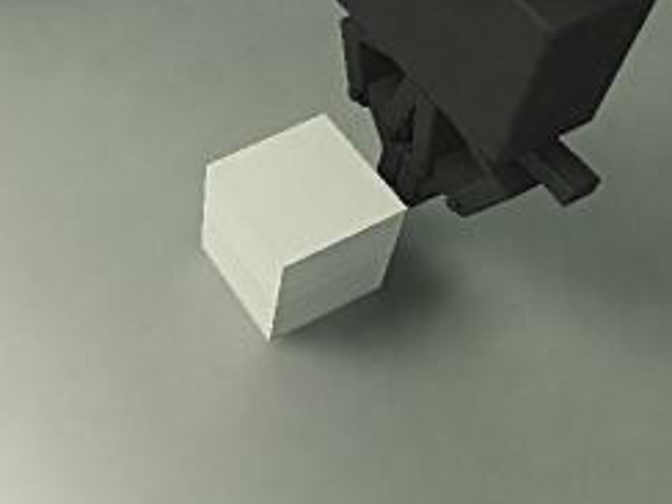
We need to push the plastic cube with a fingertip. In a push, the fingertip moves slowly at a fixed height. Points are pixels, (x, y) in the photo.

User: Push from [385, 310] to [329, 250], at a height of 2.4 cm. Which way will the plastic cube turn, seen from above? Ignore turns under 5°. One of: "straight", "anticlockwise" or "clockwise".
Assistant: straight
